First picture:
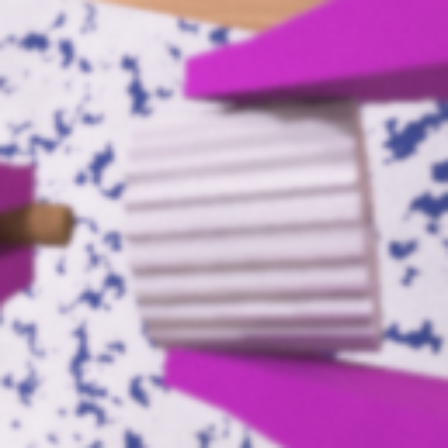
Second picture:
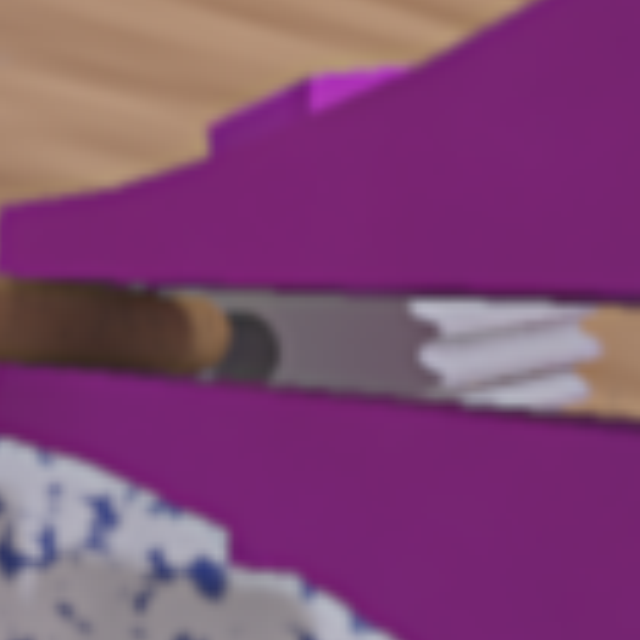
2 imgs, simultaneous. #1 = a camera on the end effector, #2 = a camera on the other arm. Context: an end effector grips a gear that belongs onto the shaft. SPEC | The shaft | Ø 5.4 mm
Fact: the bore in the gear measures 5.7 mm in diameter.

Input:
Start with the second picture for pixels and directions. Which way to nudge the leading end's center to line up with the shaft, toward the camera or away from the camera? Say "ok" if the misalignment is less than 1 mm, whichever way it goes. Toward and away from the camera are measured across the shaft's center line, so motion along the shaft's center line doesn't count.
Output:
Toward
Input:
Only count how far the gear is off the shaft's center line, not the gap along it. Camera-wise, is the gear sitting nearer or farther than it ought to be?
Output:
farther
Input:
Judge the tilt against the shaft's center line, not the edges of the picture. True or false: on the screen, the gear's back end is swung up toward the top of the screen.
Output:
True
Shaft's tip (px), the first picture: [69, 226]
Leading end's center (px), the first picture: [156, 234]
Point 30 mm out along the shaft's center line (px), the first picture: [374, 247]
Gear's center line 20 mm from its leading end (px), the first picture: [364, 220]
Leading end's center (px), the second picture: [240, 349]
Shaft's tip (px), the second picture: [192, 335]
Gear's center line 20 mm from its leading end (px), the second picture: [396, 324]
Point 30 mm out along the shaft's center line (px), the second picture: [434, 357]
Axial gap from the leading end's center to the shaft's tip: 9.2 mm
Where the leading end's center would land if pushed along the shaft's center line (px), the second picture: [159, 343]
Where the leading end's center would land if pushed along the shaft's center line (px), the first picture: [75, 229]
